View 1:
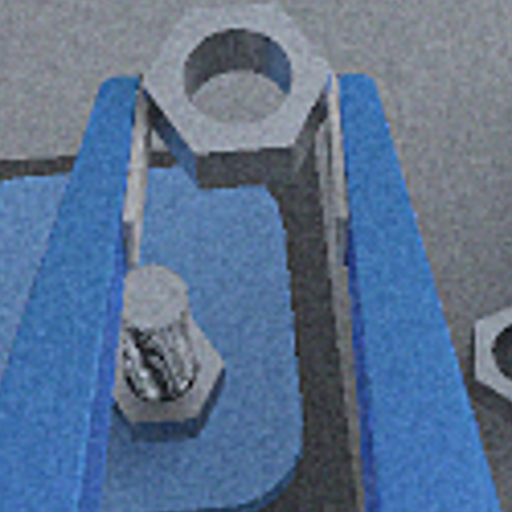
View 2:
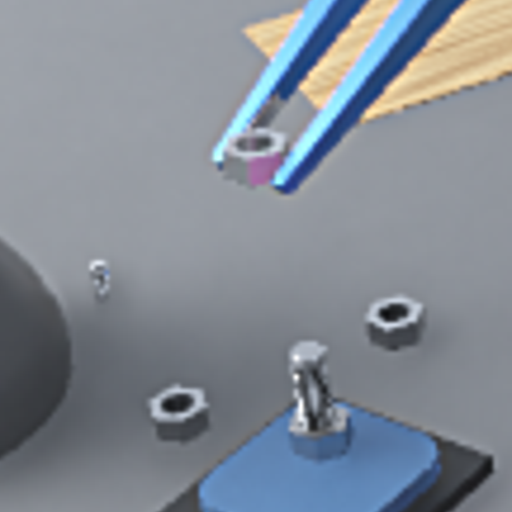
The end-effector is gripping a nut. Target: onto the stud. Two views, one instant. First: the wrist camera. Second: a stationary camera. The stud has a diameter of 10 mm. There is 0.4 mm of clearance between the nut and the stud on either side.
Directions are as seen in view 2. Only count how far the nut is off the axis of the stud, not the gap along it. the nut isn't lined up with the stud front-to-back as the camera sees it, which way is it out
back, away from the camera
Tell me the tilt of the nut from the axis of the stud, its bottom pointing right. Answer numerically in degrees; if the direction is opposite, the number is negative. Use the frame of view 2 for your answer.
-4
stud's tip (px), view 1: [150, 295]
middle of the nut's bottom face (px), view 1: [239, 116]
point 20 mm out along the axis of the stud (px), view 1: [140, 224]
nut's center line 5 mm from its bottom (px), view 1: [238, 93]
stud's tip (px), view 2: [306, 350]
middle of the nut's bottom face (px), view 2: [257, 171]
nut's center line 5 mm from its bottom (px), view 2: [255, 155]
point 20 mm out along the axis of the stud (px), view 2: [295, 290]
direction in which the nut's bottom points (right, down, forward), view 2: [0.06, 0.82, 0.57]
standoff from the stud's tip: 5.1 cm
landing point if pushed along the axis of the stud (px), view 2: [286, 329]
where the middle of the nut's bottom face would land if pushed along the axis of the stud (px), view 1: [244, 326]
